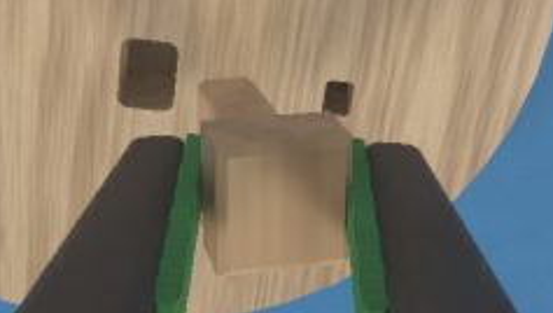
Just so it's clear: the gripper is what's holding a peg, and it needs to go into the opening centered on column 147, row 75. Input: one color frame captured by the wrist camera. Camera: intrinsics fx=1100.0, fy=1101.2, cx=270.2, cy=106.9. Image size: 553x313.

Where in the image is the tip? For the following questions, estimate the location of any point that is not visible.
(225, 115)
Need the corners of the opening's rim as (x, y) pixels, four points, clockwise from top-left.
(121, 36), (179, 43), (172, 112), (116, 106)
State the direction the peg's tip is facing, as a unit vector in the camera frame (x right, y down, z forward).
[-0.24, -0.30, 0.92]
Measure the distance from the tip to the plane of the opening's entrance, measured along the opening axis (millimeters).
8.0
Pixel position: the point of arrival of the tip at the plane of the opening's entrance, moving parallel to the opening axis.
(228, 87)
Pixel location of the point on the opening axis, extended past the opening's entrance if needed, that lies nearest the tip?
(140, 102)
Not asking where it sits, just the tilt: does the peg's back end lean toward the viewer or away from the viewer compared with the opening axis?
Toward
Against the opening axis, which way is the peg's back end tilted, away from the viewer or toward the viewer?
Toward
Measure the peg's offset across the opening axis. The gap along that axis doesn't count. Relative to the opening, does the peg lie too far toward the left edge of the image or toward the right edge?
It lies too far toward the right edge.
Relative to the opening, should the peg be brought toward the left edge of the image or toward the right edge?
It should be brought toward the left edge.
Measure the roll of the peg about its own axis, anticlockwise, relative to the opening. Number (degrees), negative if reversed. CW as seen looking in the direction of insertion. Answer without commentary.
6
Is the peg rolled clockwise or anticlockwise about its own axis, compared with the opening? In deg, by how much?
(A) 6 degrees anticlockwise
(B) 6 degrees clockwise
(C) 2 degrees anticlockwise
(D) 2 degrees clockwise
A
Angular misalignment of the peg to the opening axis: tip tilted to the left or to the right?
Left
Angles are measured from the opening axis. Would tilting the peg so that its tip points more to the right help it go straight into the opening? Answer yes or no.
yes
